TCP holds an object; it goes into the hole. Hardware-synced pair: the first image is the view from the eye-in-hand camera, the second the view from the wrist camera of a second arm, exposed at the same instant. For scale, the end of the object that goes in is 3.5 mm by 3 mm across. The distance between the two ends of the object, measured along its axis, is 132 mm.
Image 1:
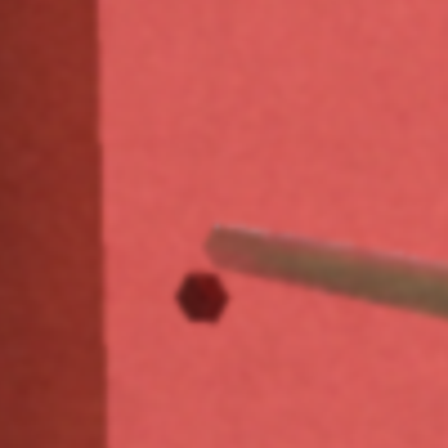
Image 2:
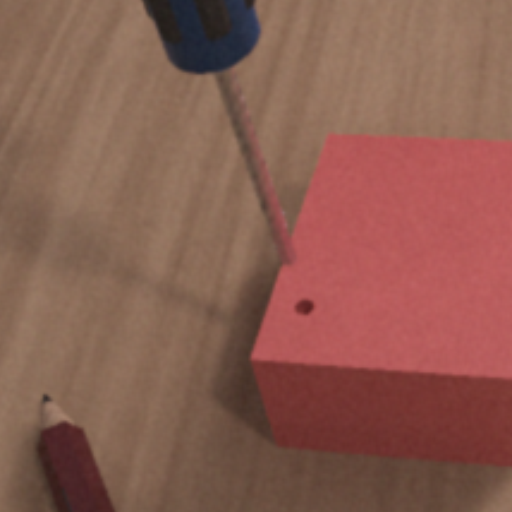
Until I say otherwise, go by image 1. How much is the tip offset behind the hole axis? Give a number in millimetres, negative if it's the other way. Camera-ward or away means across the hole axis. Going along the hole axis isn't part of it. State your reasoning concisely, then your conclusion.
Image 1: tip at [224, 246], hole at [202, 297]
Image 2: tip at [289, 259], hole at [304, 306]
Let g be the gap along the axis, d the offset away from image 1's camera, and s the offset downward in image 1
s ≈ -3.3 mm
In image 1 it looks 2.2 mm out along the axis: 0.37 g + 0.93 d + 0.02 s = 2.2
In image 2 it looks 9.4 mm out along the axis: 0.7 g - 0.15 d - 0.7 s = 9.4
Solving: g = 9.8 mm, d = -1.5 mm
So: -1.5

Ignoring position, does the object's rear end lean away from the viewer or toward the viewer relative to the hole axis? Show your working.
Tip at [224, 246]
30 mm back along its center line: [401, 282]
If it were straight, that would be at [406, 210]
The difference has a component of 16.4 px toward the viewer
At about 14.55 px/mm, that's 16.4 / 14.55 = 1.1 mm
Its rear end leans asin(1.1 / 30) = 2° that way, so its tip points away from the viewer
So: Toward

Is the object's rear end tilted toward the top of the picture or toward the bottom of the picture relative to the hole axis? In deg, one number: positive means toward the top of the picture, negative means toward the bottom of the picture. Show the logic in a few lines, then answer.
Tip at [224, 246]
30 mm back along its center line: [401, 282]
If it were straight, that would be at [406, 210]
The difference has a component of 69.3 px toward the bottom of the picture
At about 16.02 px/mm, that's 69.3 / 16.02 = 4.3 mm
Its rear end leans asin(4.3 / 30) = 8° that way, so its tip points toward the top of the picture
So: -8
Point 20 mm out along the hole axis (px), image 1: [311, 279]
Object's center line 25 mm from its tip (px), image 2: [259, 175]
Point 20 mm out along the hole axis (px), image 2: [286, 232]
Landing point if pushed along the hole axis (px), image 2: [297, 295]
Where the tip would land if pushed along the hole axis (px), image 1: [173, 256]
